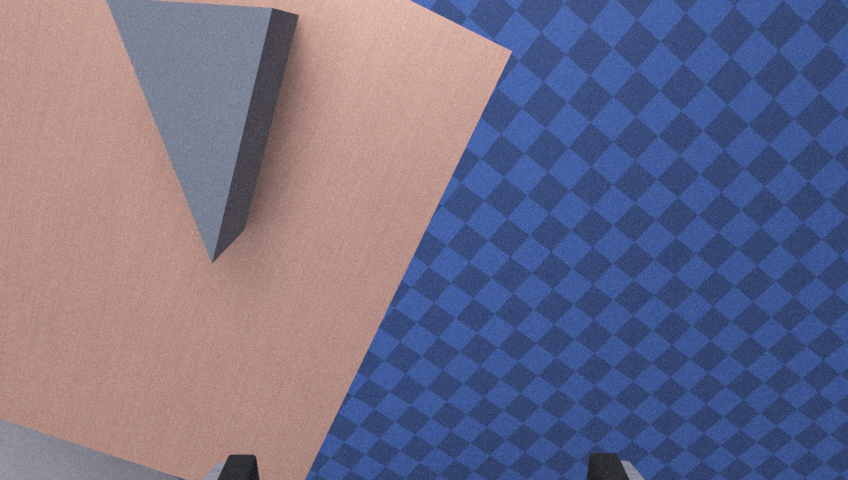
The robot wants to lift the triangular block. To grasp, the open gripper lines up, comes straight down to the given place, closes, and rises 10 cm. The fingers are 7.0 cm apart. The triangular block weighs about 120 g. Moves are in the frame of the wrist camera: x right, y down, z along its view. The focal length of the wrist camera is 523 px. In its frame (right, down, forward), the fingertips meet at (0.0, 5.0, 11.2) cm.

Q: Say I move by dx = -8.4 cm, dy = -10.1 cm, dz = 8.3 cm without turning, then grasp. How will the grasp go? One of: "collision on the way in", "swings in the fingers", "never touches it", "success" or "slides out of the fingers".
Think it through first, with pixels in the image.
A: Open fingertips: (103, 101) and (292, 100)
Their height above the table: 4.7 cm
Way in: clear.
Between the pads: nothing. They close 0.4 cm short of it.
Answer: never touches it
